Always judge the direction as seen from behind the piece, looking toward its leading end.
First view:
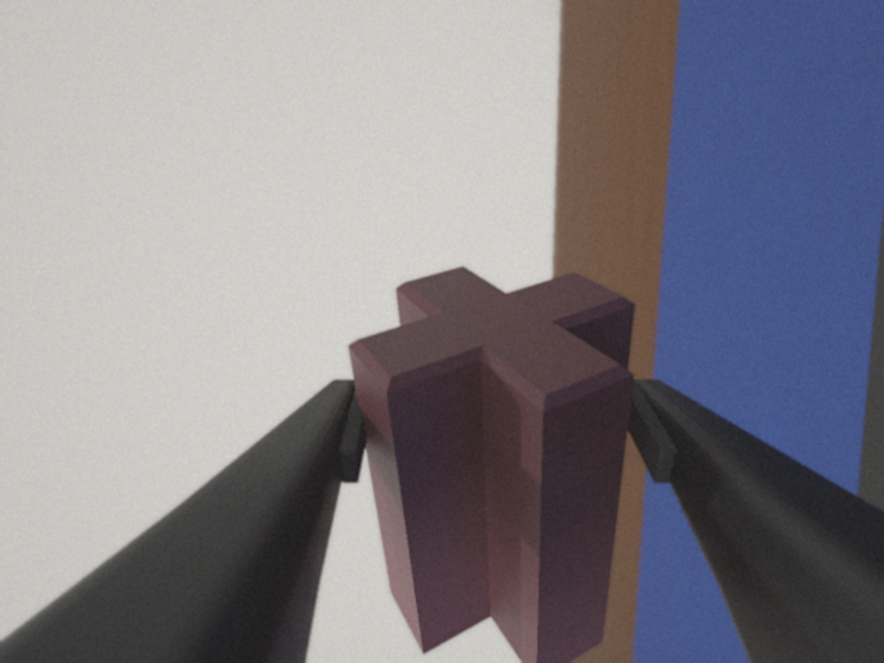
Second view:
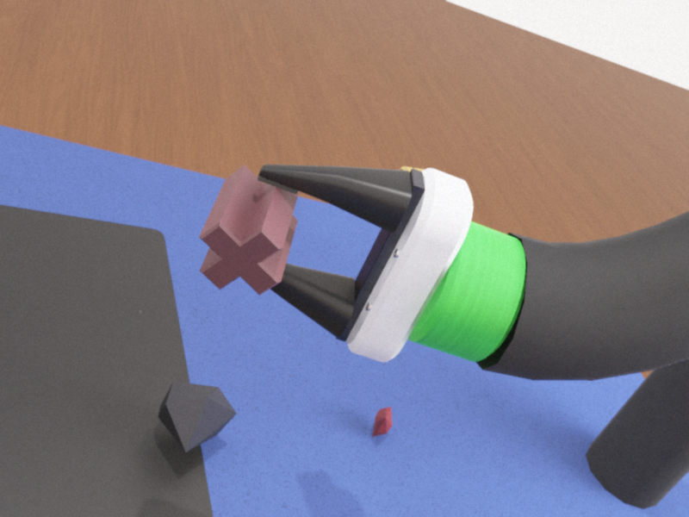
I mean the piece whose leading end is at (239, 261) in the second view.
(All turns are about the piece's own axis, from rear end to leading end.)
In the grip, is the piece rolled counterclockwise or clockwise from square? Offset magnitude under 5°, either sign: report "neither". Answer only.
Counterclockwise
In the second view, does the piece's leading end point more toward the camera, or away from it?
Toward
